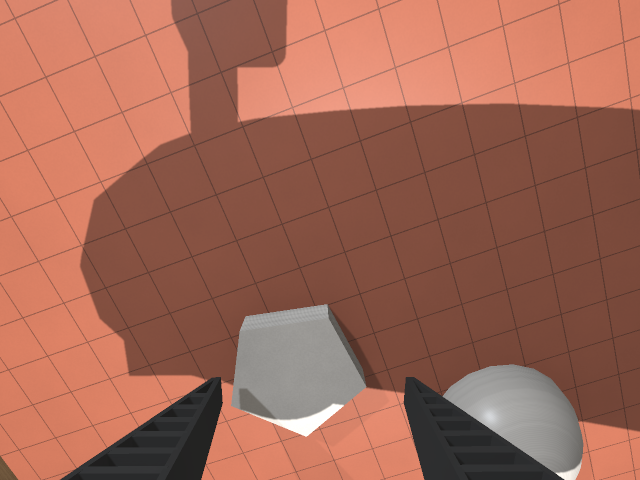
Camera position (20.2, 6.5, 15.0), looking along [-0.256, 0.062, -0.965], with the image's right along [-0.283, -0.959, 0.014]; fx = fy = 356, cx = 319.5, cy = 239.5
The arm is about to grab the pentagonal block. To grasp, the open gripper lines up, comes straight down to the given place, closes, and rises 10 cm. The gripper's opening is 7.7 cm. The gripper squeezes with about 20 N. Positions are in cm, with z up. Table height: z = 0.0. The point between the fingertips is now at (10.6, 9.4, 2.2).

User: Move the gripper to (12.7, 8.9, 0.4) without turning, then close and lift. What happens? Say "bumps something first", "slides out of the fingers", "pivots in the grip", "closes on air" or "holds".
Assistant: holds
